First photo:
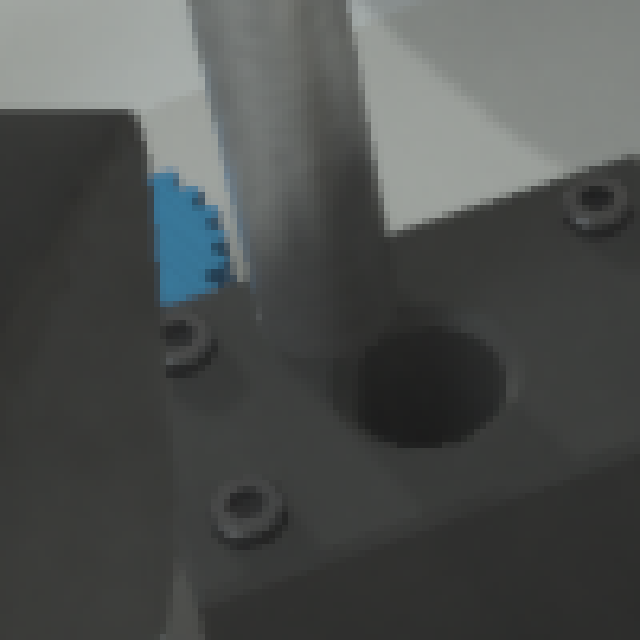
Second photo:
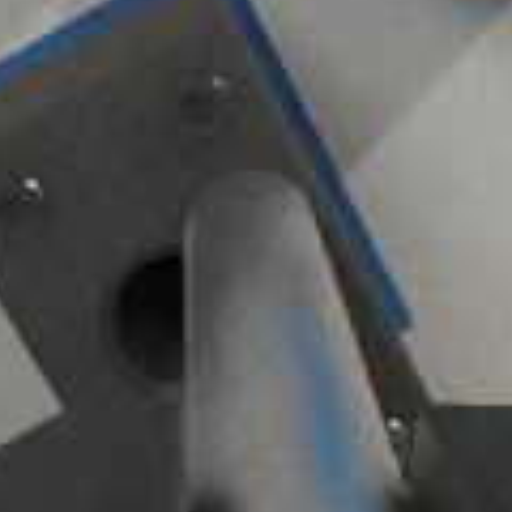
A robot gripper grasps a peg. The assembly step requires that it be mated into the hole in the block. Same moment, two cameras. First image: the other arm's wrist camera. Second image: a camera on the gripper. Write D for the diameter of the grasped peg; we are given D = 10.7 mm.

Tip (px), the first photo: (328, 304)
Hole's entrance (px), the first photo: (425, 375)
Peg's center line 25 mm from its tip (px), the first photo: (280, 64)
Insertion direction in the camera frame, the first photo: [0.03, 0.73, 0.68]
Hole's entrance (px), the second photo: (181, 324)
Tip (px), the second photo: (250, 232)
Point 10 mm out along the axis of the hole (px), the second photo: (183, 360)
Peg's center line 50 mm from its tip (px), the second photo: (282, 434)
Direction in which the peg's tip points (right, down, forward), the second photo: [0.01, -0.30, 0.95]
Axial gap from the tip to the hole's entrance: 0.9 mm
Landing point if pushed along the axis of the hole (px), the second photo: (250, 230)
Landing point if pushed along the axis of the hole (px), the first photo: (329, 312)
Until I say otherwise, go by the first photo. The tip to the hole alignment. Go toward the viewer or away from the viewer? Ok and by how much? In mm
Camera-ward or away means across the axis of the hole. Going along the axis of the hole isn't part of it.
Toward, 7.7 mm
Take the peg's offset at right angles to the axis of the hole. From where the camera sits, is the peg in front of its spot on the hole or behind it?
behind
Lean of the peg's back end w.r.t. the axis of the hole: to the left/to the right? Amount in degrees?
Left, 1 degree
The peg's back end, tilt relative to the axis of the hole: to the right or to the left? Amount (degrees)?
Left, 1 degree
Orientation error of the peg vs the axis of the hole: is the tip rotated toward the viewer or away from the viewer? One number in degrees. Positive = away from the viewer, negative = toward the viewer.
1
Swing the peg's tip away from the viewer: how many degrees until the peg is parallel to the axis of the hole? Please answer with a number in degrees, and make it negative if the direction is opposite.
-1
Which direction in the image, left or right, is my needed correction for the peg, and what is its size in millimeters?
Right, 6.3 mm
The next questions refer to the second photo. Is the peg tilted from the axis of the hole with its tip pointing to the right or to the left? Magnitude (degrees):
Right, 1 degree
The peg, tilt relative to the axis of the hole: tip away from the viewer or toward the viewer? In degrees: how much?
Away, 1 degree
